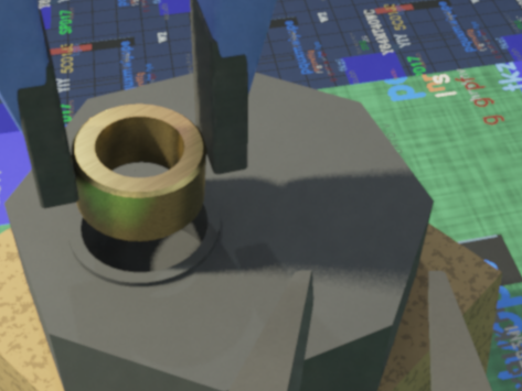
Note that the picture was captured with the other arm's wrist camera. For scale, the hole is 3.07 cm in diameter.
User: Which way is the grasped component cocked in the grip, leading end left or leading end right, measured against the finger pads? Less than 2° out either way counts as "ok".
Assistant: Left
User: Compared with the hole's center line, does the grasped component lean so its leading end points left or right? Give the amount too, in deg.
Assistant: Left, 3.4°
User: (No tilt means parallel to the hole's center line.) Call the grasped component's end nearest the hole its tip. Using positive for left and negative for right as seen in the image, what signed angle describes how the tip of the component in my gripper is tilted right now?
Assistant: 3.4°
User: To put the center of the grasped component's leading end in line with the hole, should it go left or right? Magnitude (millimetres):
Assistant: Right, 0.1 mm
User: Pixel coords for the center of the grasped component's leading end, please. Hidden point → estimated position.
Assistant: (141, 192)
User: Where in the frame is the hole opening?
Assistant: (145, 222)
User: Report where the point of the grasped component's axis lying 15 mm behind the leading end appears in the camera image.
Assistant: (140, 147)
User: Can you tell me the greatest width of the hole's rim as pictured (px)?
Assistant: 128 px
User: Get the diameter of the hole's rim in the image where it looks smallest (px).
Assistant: 94 px
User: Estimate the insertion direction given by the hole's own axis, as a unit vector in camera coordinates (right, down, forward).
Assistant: [-0.11, 0.68, 0.72]
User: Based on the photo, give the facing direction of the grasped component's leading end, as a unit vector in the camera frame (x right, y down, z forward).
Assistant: [-0.17, 0.68, 0.71]
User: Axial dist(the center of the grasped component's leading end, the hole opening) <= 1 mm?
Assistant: No
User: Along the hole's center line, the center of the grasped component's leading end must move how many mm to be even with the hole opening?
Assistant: 11.3 mm
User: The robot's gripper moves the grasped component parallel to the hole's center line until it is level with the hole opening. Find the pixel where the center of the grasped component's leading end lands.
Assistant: (144, 222)
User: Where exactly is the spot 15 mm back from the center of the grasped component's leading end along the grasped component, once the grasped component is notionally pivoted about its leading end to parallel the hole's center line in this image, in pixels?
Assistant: (135, 148)
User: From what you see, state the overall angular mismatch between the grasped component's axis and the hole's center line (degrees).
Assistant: 3.4°
